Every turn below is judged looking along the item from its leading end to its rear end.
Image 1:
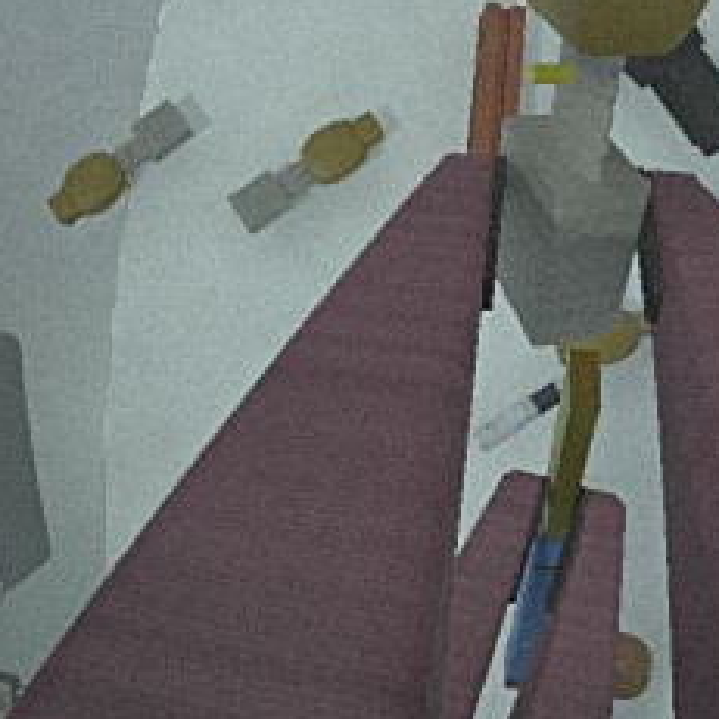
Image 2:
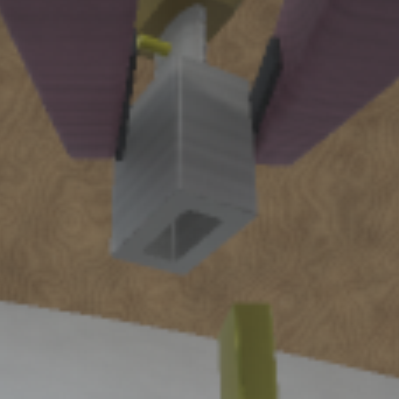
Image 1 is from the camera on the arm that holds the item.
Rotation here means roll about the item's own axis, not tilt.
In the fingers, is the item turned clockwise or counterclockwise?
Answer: clockwise
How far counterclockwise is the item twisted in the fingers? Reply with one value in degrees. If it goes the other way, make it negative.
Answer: -22
